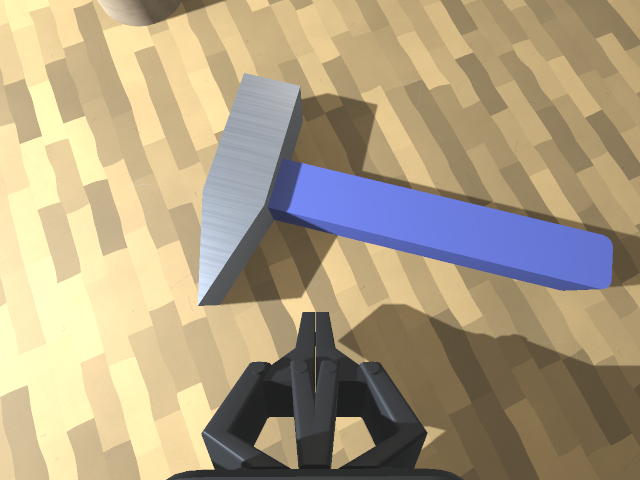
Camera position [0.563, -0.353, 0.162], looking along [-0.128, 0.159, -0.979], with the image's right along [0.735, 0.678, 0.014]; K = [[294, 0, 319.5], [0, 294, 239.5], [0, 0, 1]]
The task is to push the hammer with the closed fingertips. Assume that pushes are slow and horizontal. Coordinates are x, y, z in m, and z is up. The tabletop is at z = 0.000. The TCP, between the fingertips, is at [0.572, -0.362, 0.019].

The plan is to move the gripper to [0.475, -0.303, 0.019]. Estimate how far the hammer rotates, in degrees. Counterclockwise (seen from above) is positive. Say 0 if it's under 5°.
18

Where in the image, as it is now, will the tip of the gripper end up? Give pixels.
[258, 119]
